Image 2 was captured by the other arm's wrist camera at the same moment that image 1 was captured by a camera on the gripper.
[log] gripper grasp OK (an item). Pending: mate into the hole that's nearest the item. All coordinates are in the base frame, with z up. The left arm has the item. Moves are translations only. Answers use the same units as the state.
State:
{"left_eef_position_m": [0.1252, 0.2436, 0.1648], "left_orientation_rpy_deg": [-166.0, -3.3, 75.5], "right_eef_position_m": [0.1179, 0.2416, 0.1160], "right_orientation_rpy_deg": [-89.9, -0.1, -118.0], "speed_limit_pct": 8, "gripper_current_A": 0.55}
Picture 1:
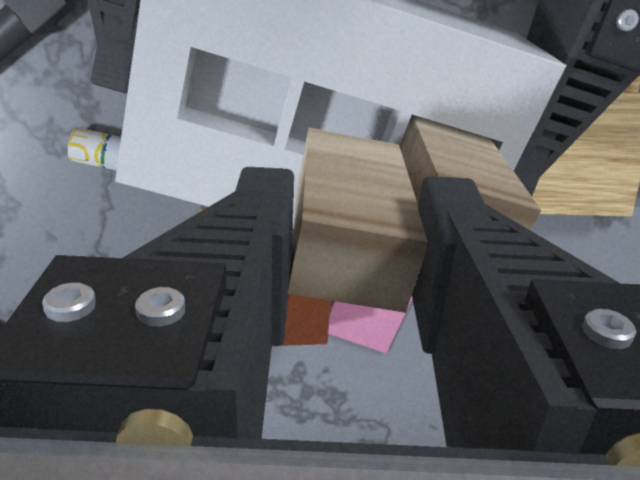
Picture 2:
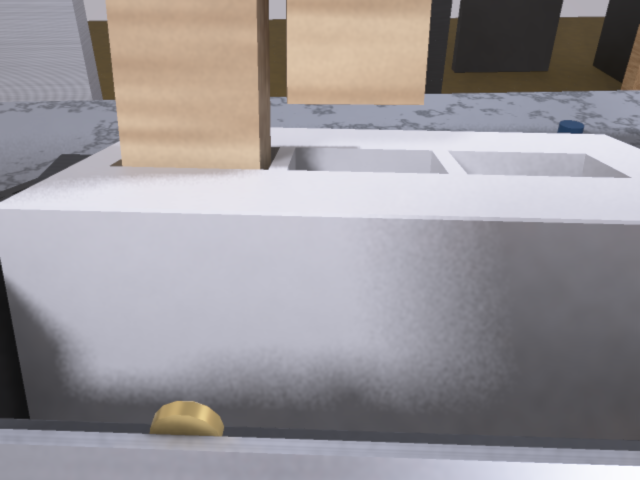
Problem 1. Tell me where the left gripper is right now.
[0.1252, 0.2436, 0.1648]

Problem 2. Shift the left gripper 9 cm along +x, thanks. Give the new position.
[0.2152, 0.2436, 0.1648]
